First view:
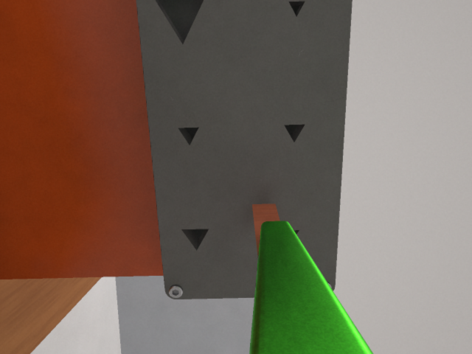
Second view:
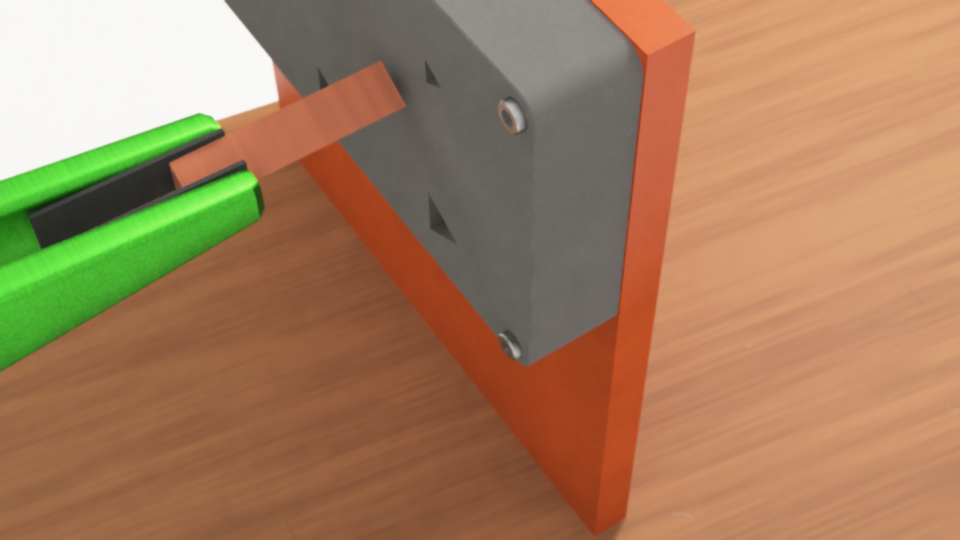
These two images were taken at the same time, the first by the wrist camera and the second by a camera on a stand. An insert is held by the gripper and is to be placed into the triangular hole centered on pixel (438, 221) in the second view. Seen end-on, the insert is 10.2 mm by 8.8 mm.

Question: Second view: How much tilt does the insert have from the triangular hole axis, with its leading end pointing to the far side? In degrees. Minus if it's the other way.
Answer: 0
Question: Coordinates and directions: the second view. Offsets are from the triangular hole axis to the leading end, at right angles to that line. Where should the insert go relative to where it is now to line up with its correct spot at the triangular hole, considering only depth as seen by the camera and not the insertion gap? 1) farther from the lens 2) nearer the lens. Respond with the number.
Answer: 1
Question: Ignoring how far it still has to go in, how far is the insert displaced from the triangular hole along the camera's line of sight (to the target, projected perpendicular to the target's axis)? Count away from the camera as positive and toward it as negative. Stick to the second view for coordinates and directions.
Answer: -17 mm
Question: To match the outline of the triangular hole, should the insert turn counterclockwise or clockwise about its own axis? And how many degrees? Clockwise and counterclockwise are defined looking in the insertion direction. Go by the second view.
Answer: 0 deg
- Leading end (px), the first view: [263, 210]
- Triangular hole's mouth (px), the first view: [195, 236]
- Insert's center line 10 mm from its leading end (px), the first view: [265, 219]
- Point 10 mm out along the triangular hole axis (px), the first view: [193, 247]
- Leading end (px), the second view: [390, 87]
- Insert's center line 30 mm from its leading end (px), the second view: [256, 153]
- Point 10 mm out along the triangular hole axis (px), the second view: [397, 243]
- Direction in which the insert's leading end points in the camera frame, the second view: [0.83, -0.45, 0.32]
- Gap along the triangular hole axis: 2 mm
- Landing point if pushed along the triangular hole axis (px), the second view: [398, 83]
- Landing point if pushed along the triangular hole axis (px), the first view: [263, 208]
